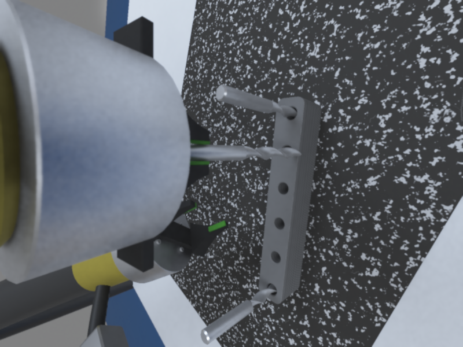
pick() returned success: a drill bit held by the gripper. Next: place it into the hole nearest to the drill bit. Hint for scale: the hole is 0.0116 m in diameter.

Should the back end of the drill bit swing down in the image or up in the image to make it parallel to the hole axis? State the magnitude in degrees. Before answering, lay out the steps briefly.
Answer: Leading end at (296, 153)
50 mm back along its center line: (256, 153)
If it were straight, that would be at (262, 152)
The difference has a component of 1.5 px down in the image
At about 1.36 px/mm, that's 1.5 / 1.36 = 1.1 mm
Its back end leans asin(1.1 / 50) = 1° that way, so its leading end points up in the image
Final answer: up, 1 deg
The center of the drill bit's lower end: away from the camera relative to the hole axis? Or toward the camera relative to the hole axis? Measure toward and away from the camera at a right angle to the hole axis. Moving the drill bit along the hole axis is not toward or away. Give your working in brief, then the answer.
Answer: Leading end at (296, 153), hole at (286, 151)
Gap along the axis ≈ 2.2 mm
Pushed straight in, it lands at (297, 153)
Its miss has a component of 11.3 px toward the camera
Scale that way ≈ 0.98 px/mm
Offset = 11.3 / 0.98 = 11.5 mm
Final answer: toward
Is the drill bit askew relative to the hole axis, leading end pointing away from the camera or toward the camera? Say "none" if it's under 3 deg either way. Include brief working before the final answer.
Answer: If it were straight, the drill bit would be seen about 29° from end-on
It's seen about 35° from end-on
Its back end leans 35 - 29 = 6° away from the camera, so its leading end points toward the camera
Final answer: toward
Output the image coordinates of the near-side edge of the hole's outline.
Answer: (292, 152)
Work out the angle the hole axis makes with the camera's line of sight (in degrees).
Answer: 31 deg
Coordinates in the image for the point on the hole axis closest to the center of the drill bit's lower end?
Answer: (285, 151)
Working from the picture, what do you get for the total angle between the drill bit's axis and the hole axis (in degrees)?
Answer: 7 deg
